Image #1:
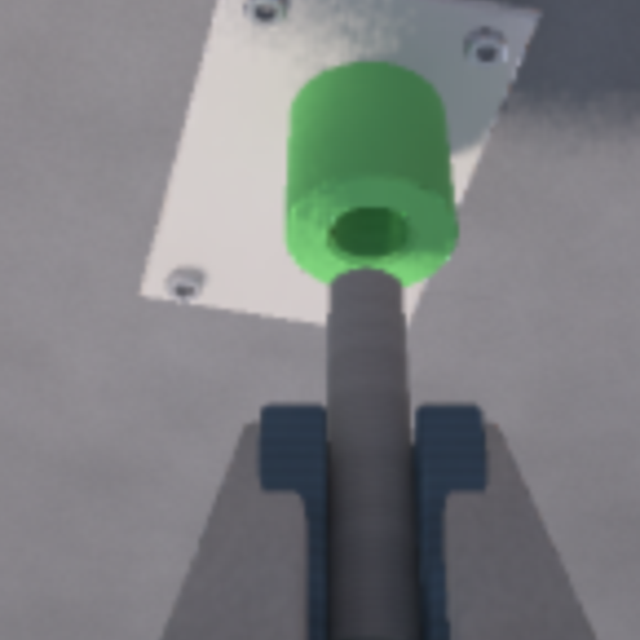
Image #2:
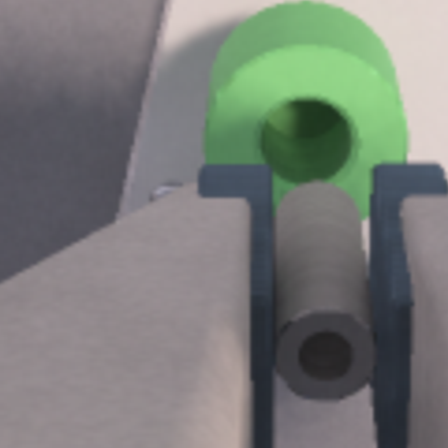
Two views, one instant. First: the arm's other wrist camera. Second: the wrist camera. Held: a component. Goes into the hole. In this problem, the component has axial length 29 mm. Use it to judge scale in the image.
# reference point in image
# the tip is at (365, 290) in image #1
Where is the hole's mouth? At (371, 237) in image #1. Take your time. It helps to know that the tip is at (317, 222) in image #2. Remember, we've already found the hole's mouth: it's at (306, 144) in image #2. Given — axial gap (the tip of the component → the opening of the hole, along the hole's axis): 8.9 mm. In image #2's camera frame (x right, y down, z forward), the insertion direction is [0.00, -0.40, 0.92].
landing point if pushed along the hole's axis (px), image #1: (363, 211)

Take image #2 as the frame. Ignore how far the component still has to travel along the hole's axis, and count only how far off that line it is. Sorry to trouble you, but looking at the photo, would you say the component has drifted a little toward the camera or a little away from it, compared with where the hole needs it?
away

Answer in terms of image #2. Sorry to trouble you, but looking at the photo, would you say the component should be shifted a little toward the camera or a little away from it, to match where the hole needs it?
toward
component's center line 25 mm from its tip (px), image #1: (374, 596)

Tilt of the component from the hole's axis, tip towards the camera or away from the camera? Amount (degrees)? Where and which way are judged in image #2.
away, 3.5°

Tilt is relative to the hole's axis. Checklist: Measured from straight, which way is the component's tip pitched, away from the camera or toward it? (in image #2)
The tip is pitched 3.5° away from the camera.
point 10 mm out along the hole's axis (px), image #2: (308, 184)
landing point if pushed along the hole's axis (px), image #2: (315, 185)
